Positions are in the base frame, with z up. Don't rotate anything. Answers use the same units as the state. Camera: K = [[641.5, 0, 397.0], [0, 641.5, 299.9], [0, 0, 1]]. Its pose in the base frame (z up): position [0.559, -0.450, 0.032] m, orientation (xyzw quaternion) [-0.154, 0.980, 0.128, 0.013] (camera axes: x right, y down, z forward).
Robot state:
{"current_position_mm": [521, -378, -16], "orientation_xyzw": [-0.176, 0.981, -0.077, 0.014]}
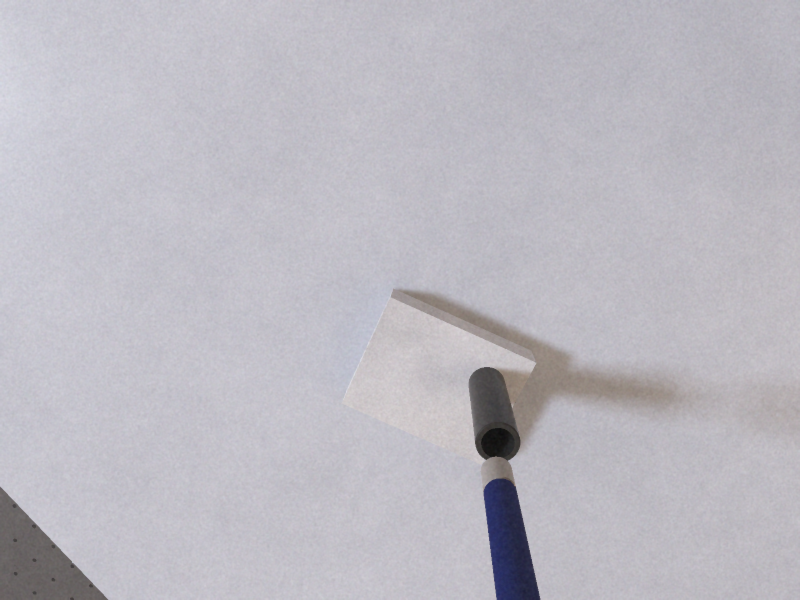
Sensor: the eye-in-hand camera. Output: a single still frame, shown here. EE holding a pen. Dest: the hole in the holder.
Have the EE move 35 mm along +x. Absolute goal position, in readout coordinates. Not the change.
[556, -378, -16]
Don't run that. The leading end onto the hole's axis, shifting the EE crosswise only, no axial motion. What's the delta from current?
[-2, 1, 0]
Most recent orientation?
[-0.176, 0.981, -0.077, 0.014]
